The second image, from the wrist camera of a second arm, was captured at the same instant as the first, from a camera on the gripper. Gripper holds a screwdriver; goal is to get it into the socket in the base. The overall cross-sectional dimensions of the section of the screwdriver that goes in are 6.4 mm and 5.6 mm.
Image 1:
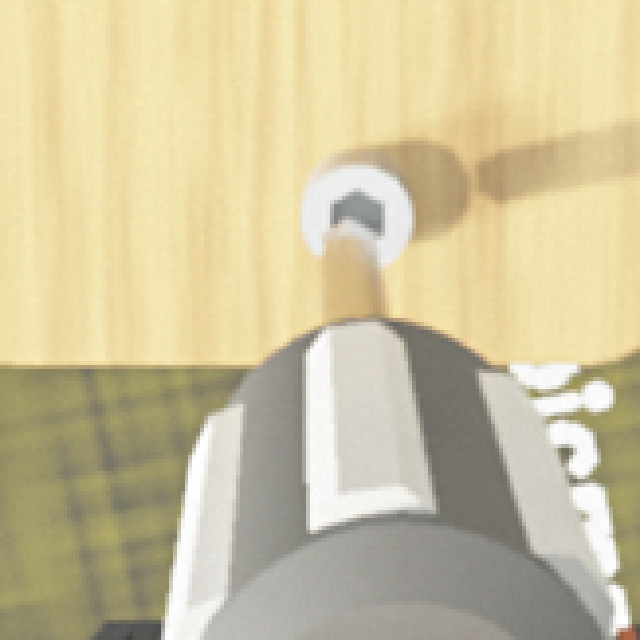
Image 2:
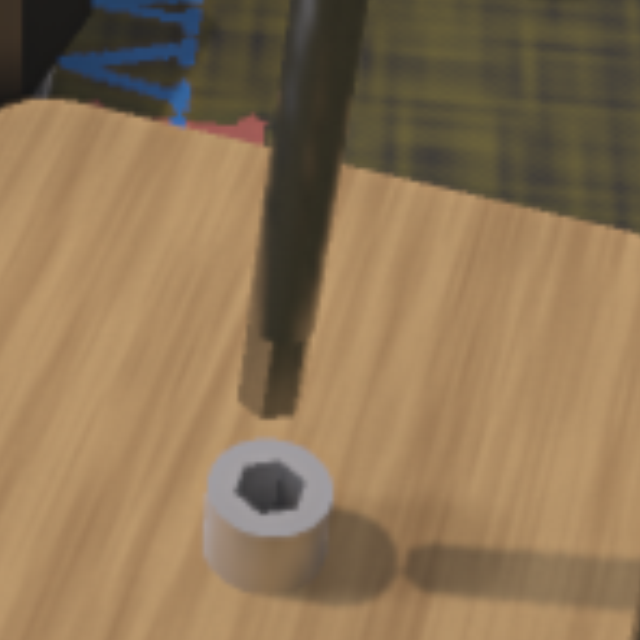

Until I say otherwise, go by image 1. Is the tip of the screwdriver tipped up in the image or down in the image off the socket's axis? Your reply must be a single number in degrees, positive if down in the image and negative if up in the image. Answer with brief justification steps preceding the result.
Tip at [348, 247]
50 mm back along its center line: [360, 360]
If it were straight, that would be at [346, 402]
The difference has a component of 41.9 px up in the image
At about 11.31 px/mm, that's 41.9 / 11.31 = 3.7 mm
Its tail end leans asin(3.7 / 50) = 4° that way, so its tip points down in the image
Answer: +4
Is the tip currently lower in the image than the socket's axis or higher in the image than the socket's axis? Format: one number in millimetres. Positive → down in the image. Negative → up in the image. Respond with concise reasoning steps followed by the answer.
Tip at [348, 247], socket at [357, 219]
Gap along the axis ≈ 11.8 mm
Pushed straight in, it lands at [348, 219]
Its miss has a component of 0.6 px up in the image
Scale that way ≈ 8.76 px/mm
Offset = 0.6 / 8.76 = 0.1 mm
Answer: -0.1
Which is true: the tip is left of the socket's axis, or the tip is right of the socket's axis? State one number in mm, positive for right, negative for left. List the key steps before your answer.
Tip at [348, 247], socket at [357, 219]
Gap along the axis ≈ 11.8 mm
Pushed straight in, it lands at [348, 219]
Its miss has a component of 8.3 px left
Scale that way ≈ 9.01 px/mm
Offset = 8.3 / 9.01 = 0.9 mm
Answer: -0.9
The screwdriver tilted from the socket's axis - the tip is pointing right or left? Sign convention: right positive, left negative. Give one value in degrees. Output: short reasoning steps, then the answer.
Tip at [348, 247]
50 mm back along its center line: [360, 360]
If it were straight, that would be at [346, 402]
The difference has a component of 14.3 px right
At about 11.76 px/mm, that's 14.3 / 11.76 = 1.2 mm
Its tail end leans asin(1.2 / 50) = 1° that way, so its tip points left
Answer: -1
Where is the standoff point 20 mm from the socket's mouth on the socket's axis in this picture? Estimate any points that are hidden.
[357, 269]
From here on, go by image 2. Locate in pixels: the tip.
[269, 400]
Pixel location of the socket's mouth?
[270, 487]
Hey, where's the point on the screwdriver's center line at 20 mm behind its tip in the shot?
[294, 236]
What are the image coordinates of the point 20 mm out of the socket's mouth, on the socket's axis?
[285, 341]
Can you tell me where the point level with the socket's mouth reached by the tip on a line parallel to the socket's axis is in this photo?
[261, 484]
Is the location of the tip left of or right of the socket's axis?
Left
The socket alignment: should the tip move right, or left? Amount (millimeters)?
Right, 0.9 mm
